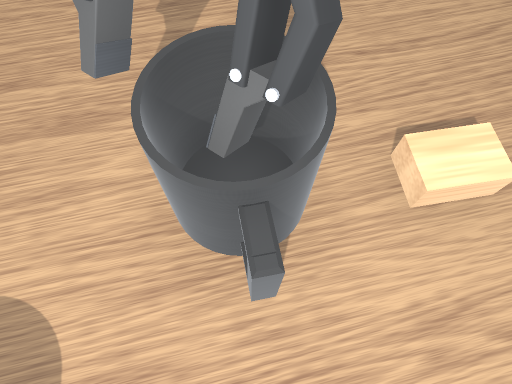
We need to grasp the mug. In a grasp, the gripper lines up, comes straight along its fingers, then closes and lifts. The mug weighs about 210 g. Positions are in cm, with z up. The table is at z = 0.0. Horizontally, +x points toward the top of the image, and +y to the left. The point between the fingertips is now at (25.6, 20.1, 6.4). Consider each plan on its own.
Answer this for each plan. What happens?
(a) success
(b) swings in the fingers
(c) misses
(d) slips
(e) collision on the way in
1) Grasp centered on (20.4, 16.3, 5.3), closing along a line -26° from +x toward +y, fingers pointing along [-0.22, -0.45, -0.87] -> a
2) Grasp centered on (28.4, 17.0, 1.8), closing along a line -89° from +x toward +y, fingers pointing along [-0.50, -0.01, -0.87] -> d
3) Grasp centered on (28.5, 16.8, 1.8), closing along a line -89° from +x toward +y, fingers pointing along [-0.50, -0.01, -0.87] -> d
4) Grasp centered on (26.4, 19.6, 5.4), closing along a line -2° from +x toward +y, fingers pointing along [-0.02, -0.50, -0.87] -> e
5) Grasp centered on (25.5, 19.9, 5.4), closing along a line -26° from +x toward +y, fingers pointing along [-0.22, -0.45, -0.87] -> e
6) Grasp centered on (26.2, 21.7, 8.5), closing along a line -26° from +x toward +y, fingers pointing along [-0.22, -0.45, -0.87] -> c
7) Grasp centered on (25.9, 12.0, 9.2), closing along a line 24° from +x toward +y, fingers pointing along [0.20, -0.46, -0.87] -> c
